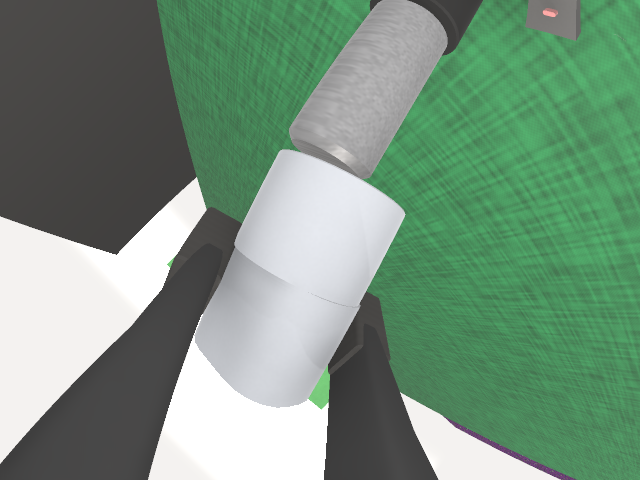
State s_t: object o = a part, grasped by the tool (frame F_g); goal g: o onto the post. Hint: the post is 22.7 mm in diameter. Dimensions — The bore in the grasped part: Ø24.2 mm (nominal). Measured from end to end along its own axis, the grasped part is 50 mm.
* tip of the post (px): [325, 160]
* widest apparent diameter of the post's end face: 78 px
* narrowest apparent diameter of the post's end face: 15 px
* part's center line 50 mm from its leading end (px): [251, 363]
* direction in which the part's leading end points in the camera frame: [0.46, -0.89, -0.08]
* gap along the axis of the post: 2.9 mm
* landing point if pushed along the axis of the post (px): [348, 172]

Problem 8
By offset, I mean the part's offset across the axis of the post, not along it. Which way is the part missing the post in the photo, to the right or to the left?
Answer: It's missing it to the right.

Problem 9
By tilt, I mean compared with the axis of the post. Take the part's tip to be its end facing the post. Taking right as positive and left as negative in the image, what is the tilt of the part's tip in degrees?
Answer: -3°
